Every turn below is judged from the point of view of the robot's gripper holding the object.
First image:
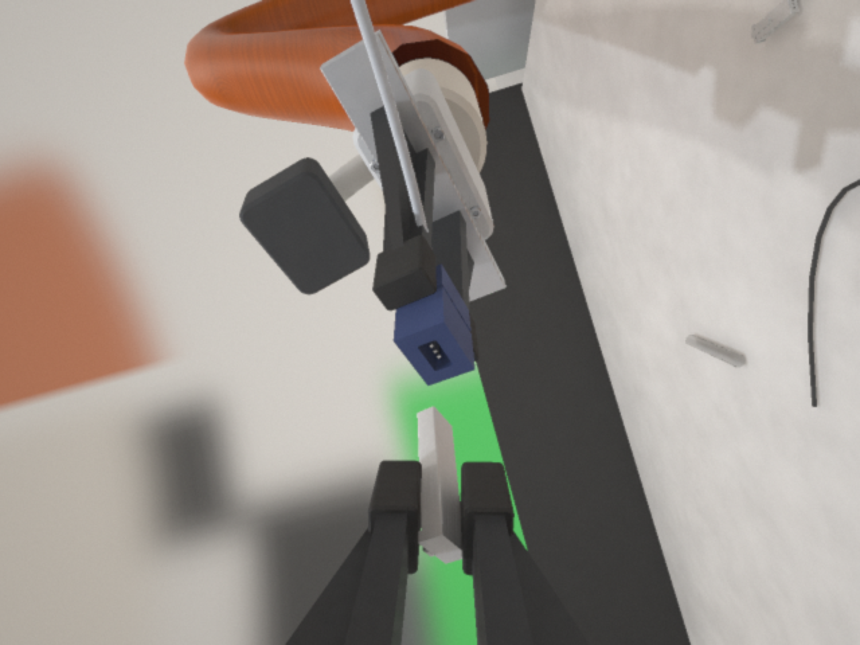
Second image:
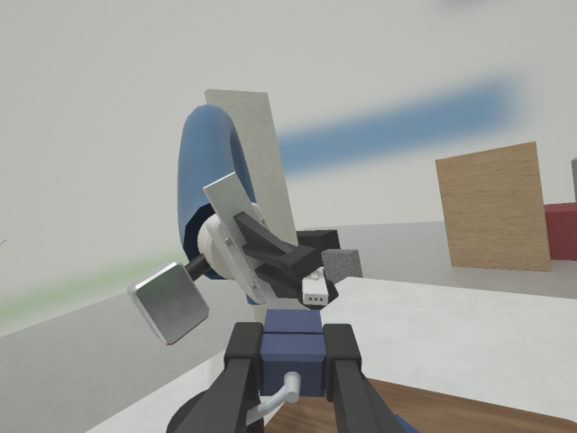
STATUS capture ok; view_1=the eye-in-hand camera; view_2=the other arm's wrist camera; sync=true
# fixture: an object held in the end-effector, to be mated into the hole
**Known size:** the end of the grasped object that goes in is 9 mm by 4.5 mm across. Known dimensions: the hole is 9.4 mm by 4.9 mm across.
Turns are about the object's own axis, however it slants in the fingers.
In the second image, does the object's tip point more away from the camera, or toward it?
toward
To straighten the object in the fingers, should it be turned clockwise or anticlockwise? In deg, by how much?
clockwise, 29 deg
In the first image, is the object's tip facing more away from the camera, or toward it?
away
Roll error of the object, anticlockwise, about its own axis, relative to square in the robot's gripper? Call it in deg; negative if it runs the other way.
29
